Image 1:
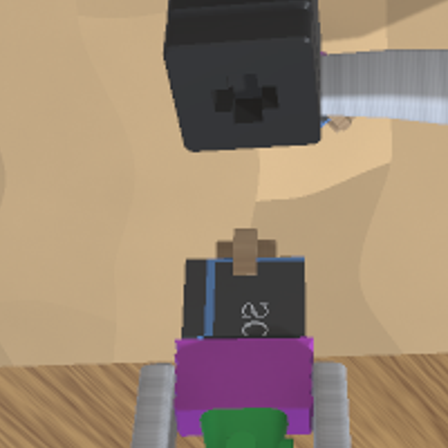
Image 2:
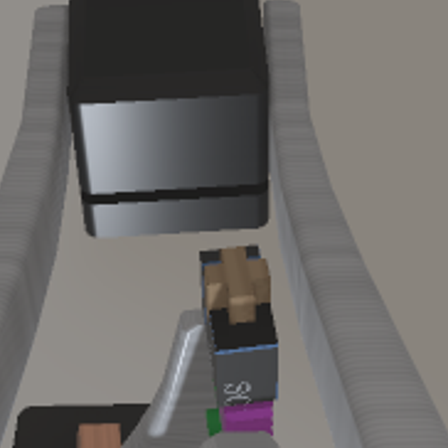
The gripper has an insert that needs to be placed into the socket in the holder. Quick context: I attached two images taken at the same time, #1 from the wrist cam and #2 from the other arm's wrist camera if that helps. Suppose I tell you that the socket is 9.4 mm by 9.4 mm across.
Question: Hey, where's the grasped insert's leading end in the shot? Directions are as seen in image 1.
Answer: [246, 247]
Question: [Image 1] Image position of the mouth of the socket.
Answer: [245, 99]
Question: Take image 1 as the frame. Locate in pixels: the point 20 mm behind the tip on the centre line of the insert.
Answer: [245, 366]
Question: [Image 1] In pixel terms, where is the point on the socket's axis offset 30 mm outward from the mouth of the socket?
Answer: [237, 261]
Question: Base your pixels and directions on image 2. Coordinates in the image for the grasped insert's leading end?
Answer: [237, 271]
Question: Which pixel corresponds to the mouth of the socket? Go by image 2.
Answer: [173, 164]
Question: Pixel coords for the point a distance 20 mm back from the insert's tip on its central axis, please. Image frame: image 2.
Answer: [239, 361]
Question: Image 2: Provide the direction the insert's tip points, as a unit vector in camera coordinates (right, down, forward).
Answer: [-0.04, -0.77, -0.63]
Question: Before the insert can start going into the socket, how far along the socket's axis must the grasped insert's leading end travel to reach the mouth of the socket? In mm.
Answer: 22 mm
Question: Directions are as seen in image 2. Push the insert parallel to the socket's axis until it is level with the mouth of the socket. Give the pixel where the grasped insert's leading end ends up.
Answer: [235, 160]
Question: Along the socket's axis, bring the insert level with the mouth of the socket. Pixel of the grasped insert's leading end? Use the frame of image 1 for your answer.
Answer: [251, 135]
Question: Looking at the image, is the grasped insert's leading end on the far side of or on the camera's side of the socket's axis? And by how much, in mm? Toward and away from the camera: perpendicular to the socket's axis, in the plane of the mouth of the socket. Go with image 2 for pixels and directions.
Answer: 0 mm
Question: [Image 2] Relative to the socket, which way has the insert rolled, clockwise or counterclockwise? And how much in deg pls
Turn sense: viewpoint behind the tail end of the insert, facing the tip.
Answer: Clockwise, 4 deg
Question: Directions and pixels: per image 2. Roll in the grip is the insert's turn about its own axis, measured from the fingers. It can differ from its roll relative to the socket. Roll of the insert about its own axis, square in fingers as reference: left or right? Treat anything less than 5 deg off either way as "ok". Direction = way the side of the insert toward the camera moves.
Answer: ok
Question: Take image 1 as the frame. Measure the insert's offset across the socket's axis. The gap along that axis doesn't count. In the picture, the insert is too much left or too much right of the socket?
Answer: Too much right
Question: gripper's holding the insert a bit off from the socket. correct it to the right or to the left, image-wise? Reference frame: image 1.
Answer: to the left
